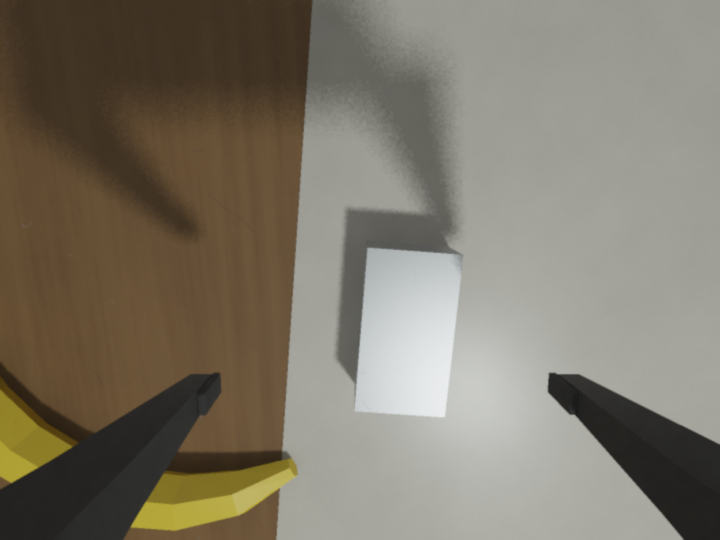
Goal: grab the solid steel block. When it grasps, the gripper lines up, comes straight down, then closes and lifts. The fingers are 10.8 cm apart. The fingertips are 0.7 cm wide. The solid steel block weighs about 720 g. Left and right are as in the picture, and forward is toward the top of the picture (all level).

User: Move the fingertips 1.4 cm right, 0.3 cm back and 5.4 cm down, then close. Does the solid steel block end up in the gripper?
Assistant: Yes.
